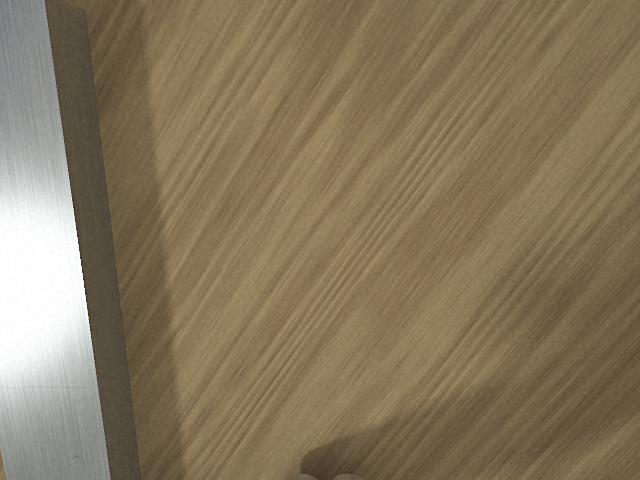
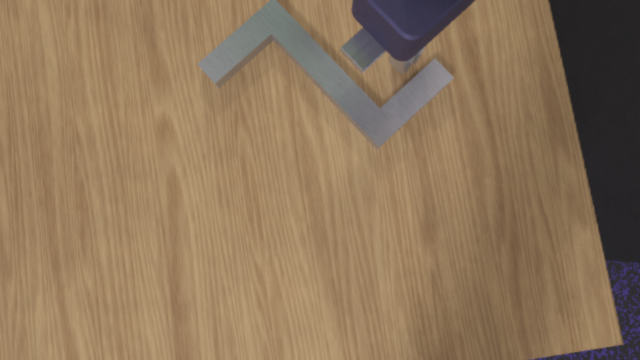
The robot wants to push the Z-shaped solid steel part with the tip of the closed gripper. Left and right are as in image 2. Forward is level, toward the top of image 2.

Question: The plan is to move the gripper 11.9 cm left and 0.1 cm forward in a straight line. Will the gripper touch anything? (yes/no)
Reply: yes
